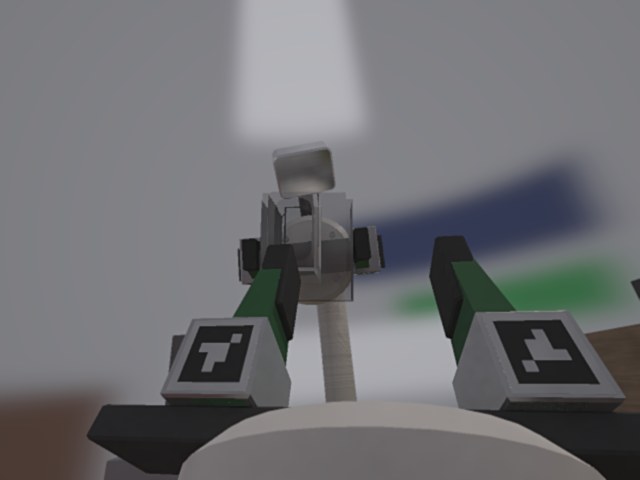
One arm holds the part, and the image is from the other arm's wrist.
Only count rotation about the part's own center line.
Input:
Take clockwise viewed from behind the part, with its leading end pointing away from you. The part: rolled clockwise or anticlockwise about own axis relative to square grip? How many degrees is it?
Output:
anticlockwise, 5.5°
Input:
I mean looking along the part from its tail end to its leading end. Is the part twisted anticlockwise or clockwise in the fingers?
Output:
anticlockwise
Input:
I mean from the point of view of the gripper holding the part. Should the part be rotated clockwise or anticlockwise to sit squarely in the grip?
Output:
clockwise
